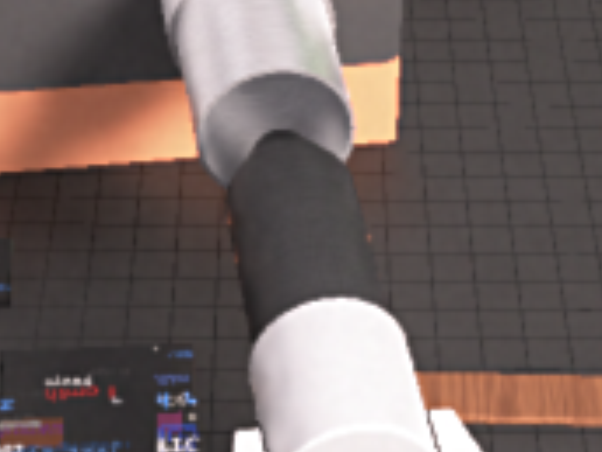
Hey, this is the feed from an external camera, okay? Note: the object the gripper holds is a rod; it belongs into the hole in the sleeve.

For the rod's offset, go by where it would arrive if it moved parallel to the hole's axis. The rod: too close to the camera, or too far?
Too far
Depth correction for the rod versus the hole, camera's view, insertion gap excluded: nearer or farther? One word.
nearer
